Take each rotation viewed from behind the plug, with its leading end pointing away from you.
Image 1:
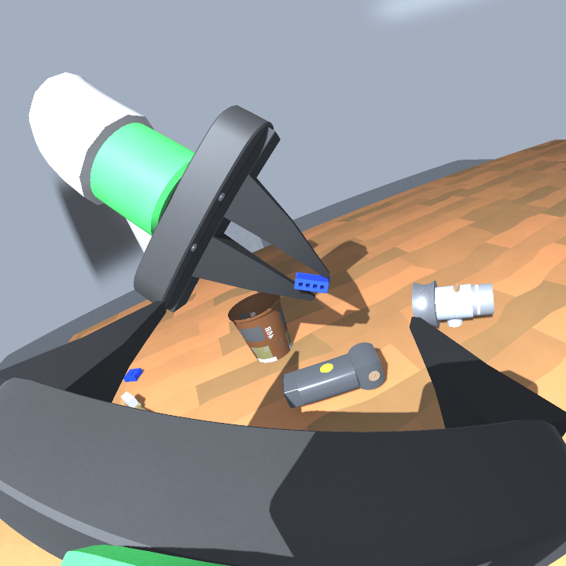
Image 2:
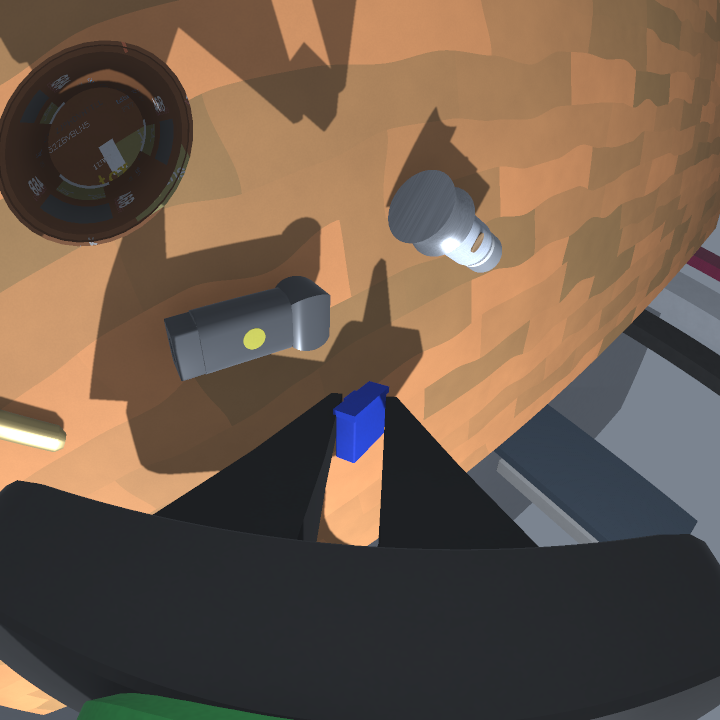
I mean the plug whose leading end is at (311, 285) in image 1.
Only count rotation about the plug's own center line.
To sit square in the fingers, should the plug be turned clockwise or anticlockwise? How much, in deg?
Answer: 25° anticlockwise
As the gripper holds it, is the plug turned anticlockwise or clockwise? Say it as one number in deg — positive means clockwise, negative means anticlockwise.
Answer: 25
